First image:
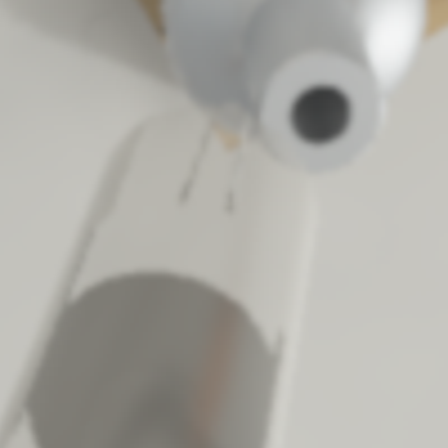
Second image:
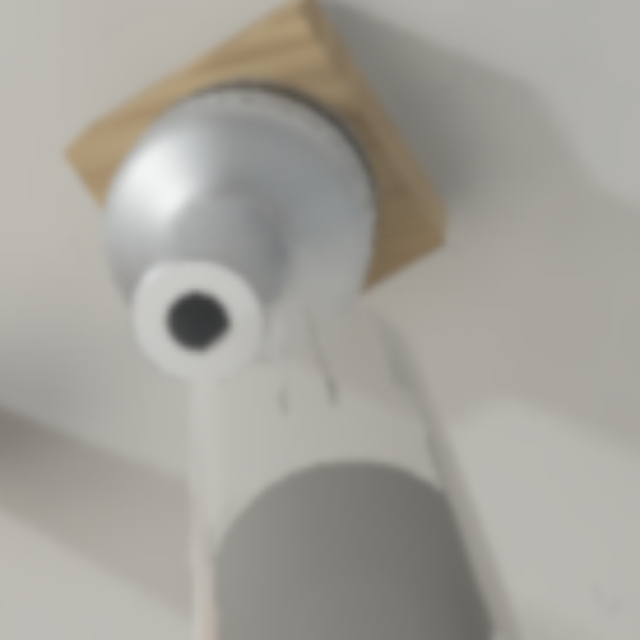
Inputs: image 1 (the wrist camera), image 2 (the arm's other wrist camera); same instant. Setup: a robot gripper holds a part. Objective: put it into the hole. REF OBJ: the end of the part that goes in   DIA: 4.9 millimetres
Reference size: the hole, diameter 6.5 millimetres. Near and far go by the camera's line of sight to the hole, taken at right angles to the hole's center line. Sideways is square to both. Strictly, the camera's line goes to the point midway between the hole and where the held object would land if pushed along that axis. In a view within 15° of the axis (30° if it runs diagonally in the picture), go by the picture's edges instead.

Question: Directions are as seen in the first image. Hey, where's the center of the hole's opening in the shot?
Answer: (320, 114)

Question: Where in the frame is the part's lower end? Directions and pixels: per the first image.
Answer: (229, 120)

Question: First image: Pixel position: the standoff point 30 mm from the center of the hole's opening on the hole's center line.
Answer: (357, 249)

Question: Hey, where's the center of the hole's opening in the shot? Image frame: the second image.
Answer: (198, 322)

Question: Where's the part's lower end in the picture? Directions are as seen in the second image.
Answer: (293, 321)

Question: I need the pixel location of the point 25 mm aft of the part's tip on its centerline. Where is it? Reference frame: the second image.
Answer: (314, 424)

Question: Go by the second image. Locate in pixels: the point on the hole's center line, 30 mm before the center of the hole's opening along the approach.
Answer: (139, 448)

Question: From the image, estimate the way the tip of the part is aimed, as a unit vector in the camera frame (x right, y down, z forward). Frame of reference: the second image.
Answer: [-0.16, -0.32, 0.93]

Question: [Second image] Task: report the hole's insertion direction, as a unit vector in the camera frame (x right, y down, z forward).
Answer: [0.01, -0.31, 0.95]

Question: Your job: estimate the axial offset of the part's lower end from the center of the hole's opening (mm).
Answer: 0.5

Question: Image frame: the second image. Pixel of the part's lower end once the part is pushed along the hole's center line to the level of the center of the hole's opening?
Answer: (293, 319)

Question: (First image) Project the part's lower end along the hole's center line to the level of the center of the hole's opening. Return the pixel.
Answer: (229, 118)

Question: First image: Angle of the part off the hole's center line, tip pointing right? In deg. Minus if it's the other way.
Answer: 9

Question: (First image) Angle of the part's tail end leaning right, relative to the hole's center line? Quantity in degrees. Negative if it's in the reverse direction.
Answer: -9

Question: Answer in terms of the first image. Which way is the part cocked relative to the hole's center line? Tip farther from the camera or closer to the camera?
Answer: Farther

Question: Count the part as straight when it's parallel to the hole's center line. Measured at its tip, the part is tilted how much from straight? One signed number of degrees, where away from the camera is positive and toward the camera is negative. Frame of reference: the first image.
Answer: +3°

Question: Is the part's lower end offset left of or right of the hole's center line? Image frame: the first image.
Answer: Left

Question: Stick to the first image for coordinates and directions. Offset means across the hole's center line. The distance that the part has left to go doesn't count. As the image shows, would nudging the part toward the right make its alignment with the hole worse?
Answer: No

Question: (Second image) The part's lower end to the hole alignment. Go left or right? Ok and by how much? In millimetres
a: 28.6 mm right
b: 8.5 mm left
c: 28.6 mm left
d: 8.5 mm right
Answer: b
